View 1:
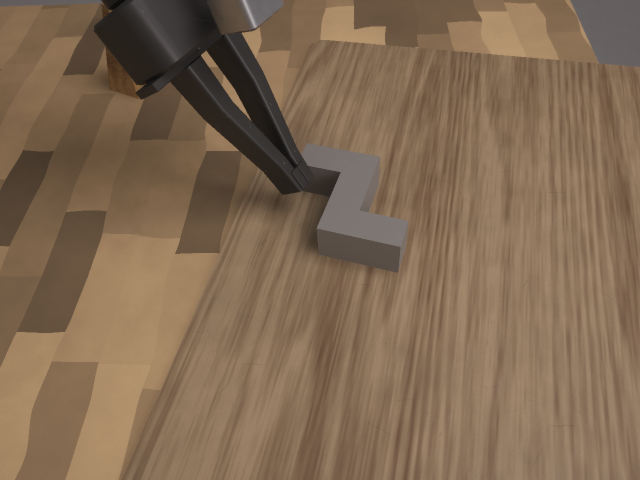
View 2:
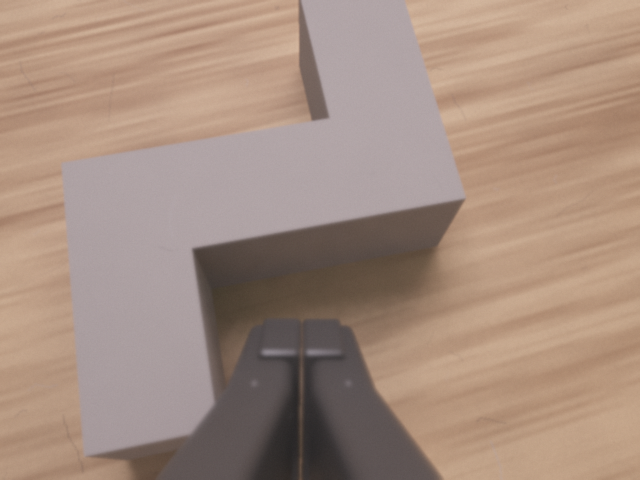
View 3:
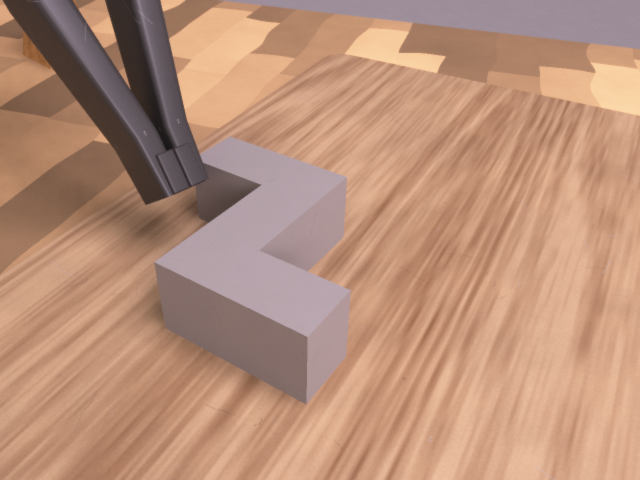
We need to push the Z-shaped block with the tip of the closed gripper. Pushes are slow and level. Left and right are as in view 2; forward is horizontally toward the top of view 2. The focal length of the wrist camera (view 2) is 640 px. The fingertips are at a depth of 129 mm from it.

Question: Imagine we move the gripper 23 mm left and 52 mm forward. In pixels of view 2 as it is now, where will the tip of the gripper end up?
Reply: [203, 147]

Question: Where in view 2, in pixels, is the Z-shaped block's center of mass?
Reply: [267, 208]

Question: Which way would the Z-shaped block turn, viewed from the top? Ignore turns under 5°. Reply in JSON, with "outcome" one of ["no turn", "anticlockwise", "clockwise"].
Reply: {"outcome": "clockwise"}

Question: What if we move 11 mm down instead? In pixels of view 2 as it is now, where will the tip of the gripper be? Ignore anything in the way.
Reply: [301, 385]
